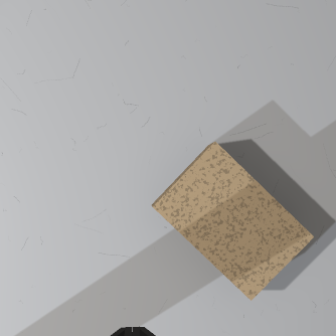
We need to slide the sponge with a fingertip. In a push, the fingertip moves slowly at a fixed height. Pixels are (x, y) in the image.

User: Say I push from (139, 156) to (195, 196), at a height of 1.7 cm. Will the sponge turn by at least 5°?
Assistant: No
